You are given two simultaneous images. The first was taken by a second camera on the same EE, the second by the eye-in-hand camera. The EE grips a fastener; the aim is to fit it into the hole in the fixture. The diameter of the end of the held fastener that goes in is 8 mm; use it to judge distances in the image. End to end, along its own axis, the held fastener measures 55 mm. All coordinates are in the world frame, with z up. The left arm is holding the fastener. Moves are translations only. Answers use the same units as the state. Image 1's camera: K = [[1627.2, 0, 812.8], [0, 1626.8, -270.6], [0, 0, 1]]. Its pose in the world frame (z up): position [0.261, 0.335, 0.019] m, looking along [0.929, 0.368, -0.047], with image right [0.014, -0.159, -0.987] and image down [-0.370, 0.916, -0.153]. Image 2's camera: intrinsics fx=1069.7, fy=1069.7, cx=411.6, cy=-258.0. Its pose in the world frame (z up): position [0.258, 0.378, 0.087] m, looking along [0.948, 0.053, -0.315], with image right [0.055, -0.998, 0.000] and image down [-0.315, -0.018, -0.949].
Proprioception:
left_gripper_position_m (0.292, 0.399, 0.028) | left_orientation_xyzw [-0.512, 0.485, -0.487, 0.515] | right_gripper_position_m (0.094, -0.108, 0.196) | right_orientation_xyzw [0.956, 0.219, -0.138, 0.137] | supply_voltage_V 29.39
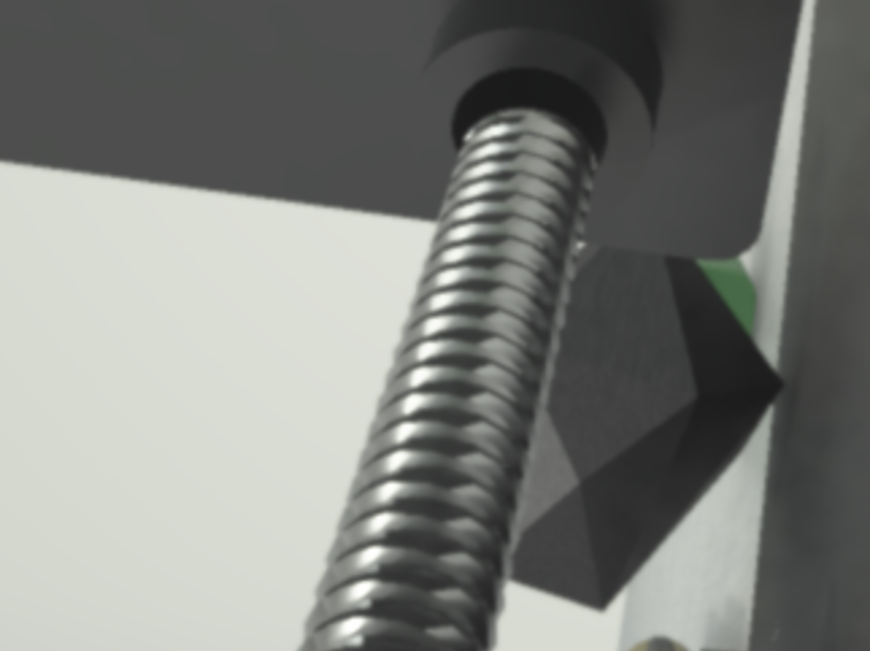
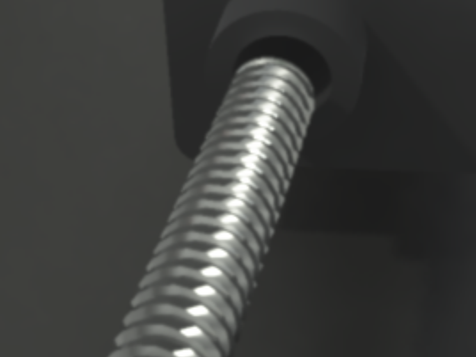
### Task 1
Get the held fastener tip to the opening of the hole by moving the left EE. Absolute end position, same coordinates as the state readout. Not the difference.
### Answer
(0.294, 0.398, 0.028)
